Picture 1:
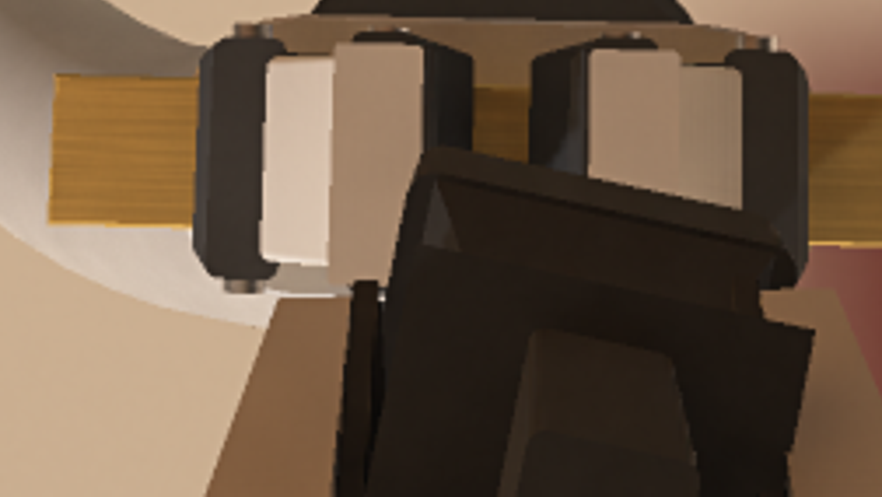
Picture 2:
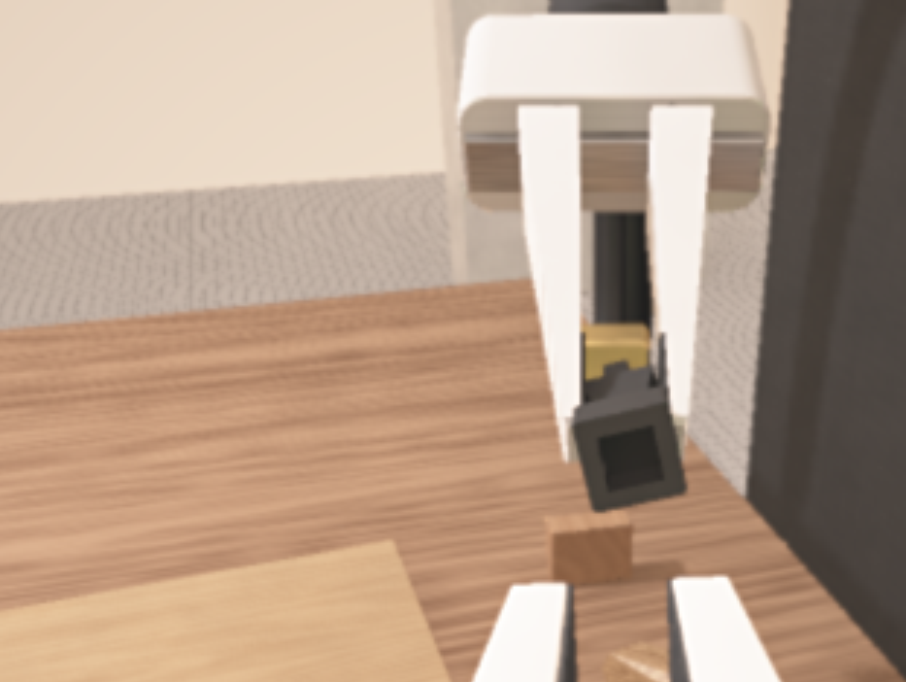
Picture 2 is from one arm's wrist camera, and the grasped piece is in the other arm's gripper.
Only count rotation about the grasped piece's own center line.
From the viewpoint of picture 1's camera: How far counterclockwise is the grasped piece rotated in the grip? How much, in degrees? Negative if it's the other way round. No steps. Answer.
-13.0

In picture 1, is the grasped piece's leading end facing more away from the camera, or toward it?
away

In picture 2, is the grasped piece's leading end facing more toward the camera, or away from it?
toward
